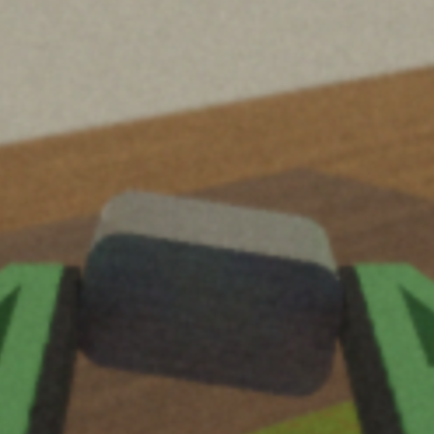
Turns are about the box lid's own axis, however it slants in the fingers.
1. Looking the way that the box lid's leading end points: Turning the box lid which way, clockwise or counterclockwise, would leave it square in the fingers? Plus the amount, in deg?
Counterclockwise, 8.8 deg

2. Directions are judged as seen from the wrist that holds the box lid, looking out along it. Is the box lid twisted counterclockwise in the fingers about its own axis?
No

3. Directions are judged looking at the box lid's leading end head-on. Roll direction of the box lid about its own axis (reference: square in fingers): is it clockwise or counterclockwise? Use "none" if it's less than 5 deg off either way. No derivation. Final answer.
Counterclockwise

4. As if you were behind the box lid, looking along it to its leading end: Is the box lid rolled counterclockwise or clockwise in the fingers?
Clockwise
